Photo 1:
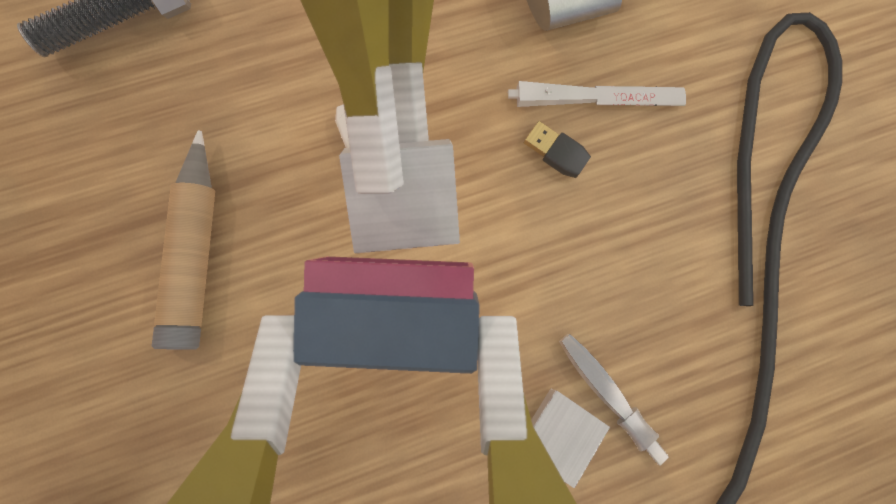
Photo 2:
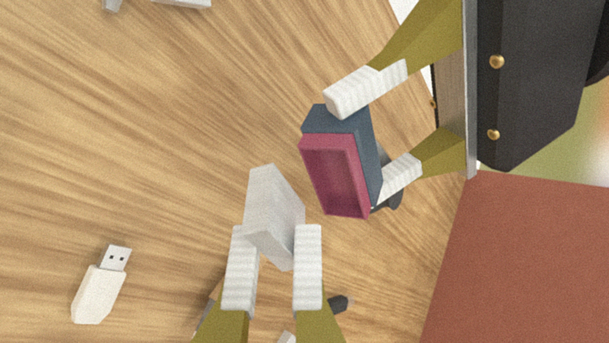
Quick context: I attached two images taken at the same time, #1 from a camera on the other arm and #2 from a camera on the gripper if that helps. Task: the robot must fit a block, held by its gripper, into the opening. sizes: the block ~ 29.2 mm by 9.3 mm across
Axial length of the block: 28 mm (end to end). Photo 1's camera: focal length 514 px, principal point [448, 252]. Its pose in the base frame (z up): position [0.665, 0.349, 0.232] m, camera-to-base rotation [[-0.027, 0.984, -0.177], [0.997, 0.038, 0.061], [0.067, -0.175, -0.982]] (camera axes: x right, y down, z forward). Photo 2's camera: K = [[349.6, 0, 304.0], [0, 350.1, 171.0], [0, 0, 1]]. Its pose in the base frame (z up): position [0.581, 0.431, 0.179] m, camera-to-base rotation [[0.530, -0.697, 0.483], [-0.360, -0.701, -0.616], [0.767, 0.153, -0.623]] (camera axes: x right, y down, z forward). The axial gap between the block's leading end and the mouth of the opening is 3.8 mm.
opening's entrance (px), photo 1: [394, 261]
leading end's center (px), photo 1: [407, 243]
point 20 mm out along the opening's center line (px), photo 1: [397, 178]
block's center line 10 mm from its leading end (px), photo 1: [403, 209]
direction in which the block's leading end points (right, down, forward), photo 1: [0.08, 0.93, 0.36]
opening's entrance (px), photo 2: [334, 186]
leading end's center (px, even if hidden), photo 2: [279, 188]
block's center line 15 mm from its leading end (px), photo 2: [277, 221]
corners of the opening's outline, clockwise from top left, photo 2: [300, 149], [344, 150], [363, 218], [326, 213]
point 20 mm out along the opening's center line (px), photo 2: [316, 230]
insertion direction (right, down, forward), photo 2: [0.35, -0.71, 0.61]
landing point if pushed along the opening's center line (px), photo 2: [283, 180]
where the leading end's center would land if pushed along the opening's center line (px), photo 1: [406, 256]

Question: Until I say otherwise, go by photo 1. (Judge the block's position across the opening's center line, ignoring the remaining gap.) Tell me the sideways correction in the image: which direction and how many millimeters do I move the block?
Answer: Left, 3.2 mm

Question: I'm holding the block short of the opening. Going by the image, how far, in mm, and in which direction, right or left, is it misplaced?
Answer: 3.2 mm, right

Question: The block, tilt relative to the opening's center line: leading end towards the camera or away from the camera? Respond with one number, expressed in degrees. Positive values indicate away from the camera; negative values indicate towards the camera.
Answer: 18

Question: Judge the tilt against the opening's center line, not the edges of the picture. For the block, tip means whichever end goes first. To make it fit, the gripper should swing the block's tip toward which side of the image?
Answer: Left

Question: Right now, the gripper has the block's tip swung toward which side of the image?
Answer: Right

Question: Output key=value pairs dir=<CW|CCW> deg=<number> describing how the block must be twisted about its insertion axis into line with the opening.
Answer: dir=CW deg=5

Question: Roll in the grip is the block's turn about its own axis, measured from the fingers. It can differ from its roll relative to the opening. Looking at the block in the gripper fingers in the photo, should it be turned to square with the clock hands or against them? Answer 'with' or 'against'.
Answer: with

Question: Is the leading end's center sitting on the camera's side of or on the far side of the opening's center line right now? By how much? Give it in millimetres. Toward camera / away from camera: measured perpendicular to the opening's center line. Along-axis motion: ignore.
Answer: 21.1 mm to the far side

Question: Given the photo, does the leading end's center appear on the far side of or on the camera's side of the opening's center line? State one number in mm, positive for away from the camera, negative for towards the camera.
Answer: 21.1
